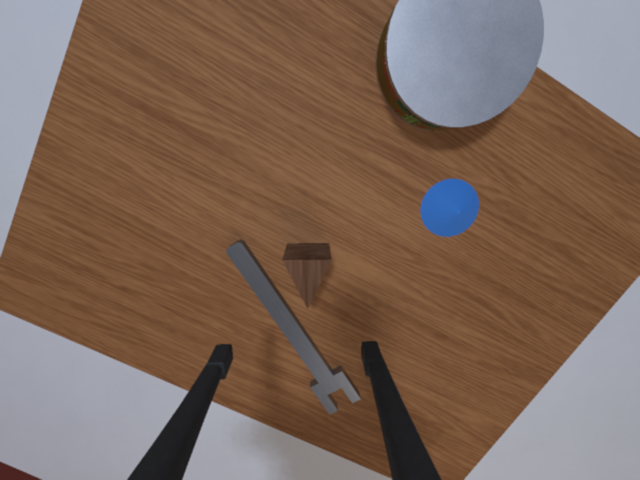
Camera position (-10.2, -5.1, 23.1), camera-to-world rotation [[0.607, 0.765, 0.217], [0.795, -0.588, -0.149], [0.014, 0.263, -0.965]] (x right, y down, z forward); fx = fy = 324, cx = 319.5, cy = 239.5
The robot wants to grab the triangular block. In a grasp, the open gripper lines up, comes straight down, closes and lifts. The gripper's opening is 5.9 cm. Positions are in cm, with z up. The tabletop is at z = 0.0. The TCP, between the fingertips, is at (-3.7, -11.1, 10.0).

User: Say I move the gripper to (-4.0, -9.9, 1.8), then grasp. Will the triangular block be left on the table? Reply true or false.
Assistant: false
